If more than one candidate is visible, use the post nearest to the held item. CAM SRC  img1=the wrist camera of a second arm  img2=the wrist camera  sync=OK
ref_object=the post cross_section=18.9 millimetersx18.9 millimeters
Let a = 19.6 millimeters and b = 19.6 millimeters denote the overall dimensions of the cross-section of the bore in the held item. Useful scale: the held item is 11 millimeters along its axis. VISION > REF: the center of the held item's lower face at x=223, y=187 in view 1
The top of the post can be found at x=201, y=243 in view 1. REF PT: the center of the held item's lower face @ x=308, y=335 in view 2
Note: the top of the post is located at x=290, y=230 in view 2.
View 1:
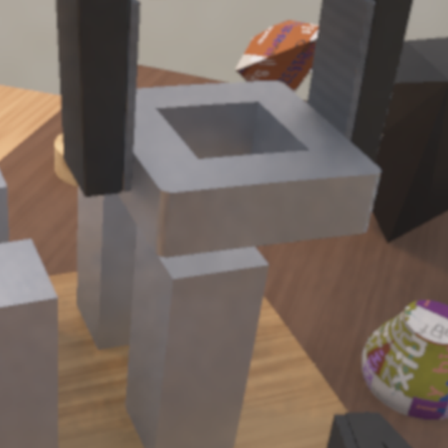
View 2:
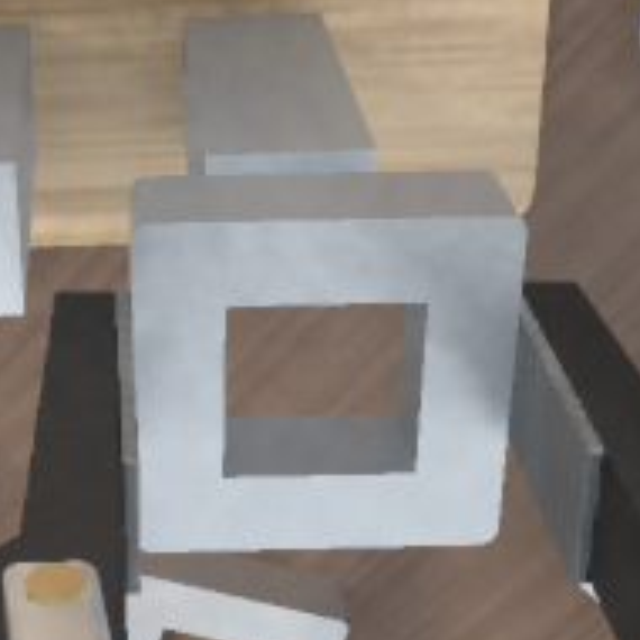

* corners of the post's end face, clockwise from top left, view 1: x=137, y=223, x=226, y=212, x=269, y=264, x=173, y=279
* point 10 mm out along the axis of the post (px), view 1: x=207, y=197
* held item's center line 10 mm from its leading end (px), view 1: x=229, y=135
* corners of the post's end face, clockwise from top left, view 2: x=205, y=155, x=377, y=149, x=371, y=302, x=206, y=308
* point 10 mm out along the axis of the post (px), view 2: x=300, y=270
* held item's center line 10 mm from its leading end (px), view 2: x=321, y=384
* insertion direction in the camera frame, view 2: [-0.03, -0.41, 0.91]
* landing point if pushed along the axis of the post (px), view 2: x=292, y=271
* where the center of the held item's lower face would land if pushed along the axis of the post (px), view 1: x=214, y=258
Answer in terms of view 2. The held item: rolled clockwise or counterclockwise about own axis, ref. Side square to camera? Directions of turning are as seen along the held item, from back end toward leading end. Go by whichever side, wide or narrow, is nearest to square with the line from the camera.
clockwise
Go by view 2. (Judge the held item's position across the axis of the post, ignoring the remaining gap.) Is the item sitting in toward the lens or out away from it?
out
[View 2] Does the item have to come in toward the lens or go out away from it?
in
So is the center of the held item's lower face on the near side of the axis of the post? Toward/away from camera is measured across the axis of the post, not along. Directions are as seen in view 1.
yes
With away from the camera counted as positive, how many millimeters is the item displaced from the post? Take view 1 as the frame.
-4.5 mm
